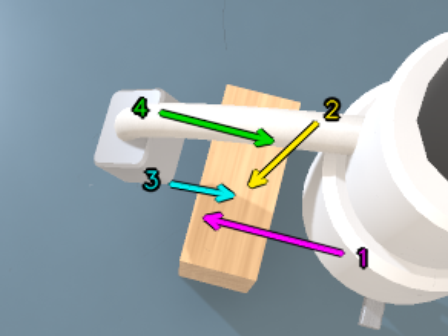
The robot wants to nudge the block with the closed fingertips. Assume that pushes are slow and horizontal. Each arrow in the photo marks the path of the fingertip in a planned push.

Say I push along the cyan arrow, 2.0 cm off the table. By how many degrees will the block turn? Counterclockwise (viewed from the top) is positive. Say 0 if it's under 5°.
0
